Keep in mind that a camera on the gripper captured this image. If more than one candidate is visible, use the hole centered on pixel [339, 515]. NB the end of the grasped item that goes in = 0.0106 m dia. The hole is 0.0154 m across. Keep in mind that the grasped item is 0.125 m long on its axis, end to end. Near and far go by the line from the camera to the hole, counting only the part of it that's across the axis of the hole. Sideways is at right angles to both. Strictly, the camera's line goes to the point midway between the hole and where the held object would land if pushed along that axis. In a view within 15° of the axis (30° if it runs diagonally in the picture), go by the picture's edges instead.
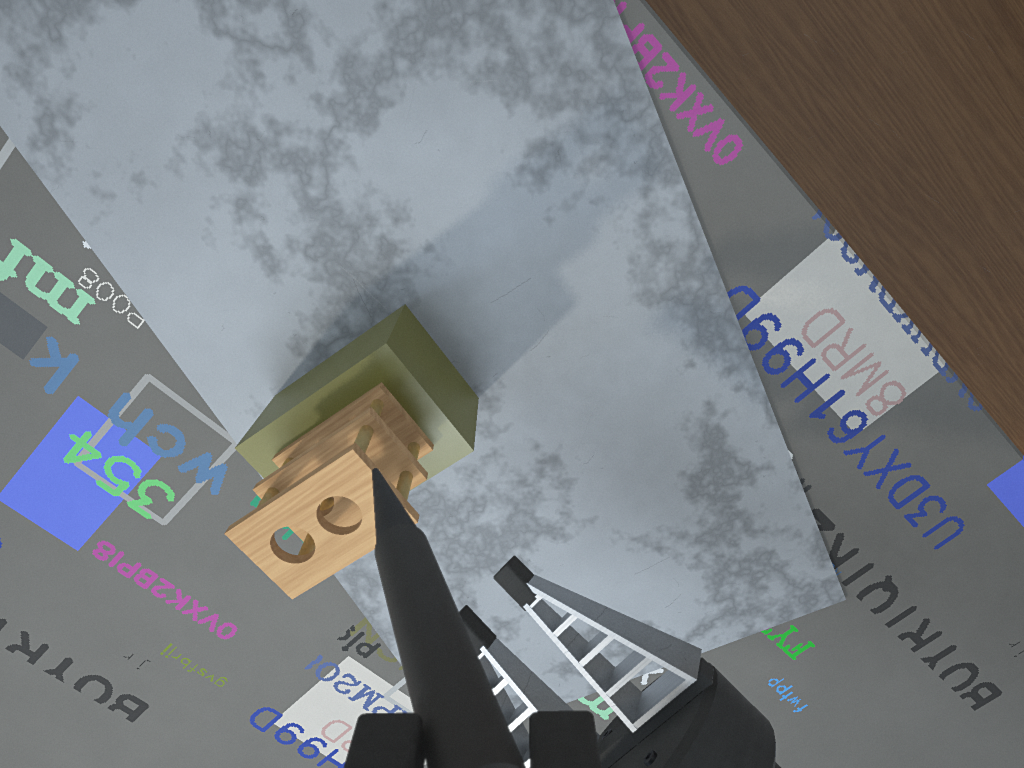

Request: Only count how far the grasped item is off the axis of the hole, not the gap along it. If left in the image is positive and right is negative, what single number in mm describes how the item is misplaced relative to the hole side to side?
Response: -5.6 mm
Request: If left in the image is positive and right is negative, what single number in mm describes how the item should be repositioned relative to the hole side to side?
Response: +5.6 mm
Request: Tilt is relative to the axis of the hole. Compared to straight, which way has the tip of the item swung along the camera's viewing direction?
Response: Away from the camera
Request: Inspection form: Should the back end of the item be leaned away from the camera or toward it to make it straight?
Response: The back end should be leaned 16° away from the camera.
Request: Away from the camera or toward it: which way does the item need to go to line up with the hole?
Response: away
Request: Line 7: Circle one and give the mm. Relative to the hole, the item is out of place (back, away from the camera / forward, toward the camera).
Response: Forward, toward the camera, 35.4 mm
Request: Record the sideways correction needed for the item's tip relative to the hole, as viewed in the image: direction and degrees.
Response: Right, 12°
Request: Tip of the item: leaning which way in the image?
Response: Left
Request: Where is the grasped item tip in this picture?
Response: (375, 471)
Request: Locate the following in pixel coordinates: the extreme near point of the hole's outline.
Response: (346, 497)
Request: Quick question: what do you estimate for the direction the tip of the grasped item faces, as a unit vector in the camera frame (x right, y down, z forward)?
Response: [-0.30, -0.21, 0.93]
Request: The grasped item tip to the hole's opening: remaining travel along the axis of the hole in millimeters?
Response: 23.2 mm
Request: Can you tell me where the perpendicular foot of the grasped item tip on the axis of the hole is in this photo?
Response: (322, 558)
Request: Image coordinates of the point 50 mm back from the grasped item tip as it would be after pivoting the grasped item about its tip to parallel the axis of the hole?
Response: (335, 586)
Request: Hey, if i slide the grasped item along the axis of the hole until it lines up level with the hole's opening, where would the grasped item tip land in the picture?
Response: (388, 434)
